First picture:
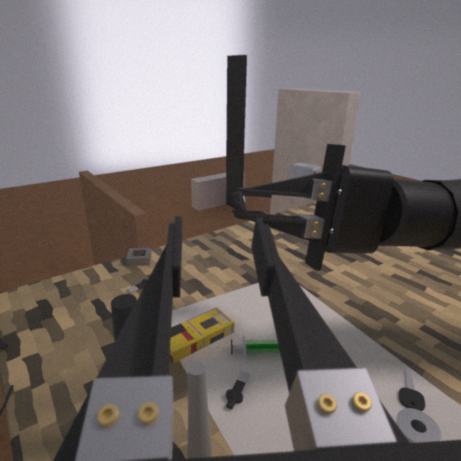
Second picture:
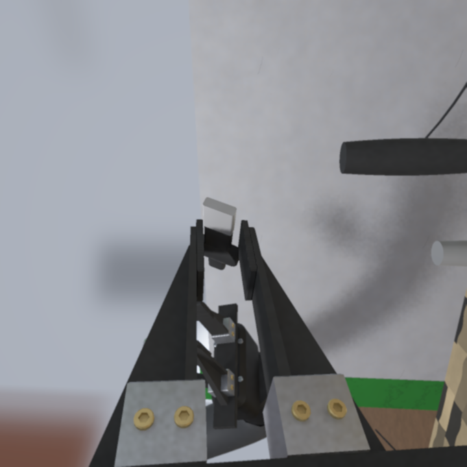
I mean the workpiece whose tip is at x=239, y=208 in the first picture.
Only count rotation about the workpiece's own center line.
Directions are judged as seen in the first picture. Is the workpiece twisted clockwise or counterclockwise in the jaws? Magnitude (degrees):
Counterclockwise, 24.2°
